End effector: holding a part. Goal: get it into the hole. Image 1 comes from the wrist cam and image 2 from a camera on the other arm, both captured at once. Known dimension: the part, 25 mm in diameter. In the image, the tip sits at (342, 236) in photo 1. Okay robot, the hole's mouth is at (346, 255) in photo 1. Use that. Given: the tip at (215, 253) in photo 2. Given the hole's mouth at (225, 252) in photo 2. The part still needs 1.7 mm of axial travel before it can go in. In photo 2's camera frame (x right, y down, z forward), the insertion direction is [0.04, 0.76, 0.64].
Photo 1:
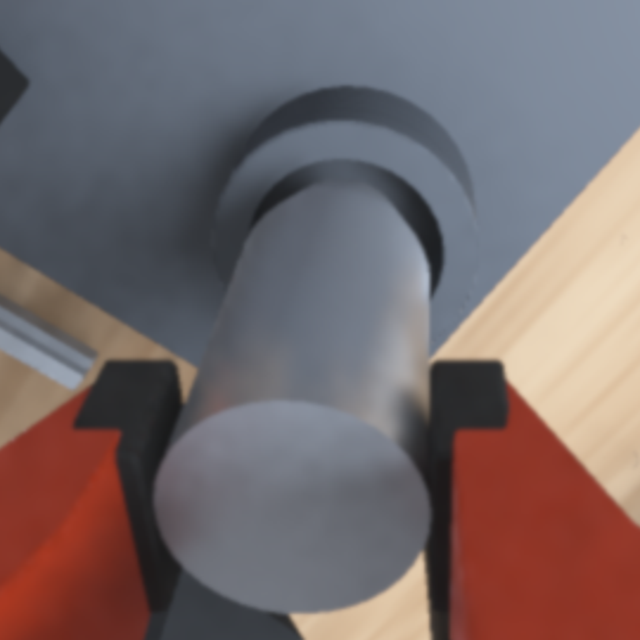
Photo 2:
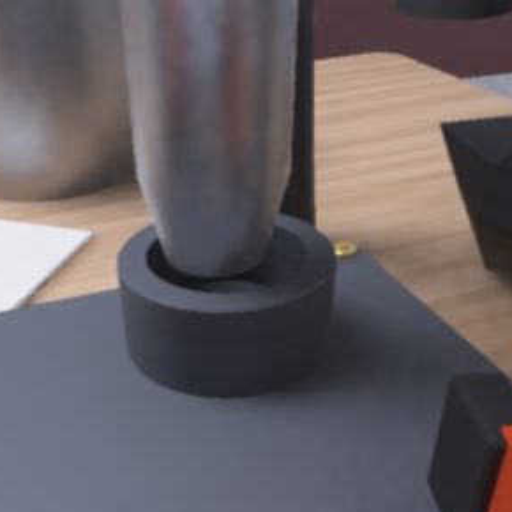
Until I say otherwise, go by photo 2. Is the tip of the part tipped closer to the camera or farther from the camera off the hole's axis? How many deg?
0 degrees
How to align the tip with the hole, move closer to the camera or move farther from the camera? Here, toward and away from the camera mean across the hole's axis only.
farther
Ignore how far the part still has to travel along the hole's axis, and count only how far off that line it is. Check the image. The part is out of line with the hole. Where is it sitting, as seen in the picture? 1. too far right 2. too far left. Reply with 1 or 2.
2
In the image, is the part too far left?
Yes
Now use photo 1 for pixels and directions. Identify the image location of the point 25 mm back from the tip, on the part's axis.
(328, 317)
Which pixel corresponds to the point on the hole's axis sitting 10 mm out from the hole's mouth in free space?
(341, 285)
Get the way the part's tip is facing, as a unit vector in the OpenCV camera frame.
[0.00, -0.56, 0.83]
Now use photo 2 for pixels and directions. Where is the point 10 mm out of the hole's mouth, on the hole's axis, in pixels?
(225, 199)
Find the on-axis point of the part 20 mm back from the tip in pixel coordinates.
(212, 136)
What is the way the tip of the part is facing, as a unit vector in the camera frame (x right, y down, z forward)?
[0.04, 0.76, 0.64]
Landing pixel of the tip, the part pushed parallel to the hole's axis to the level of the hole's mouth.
(215, 261)
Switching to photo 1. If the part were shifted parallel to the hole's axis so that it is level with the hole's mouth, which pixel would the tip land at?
(343, 231)
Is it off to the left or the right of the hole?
left
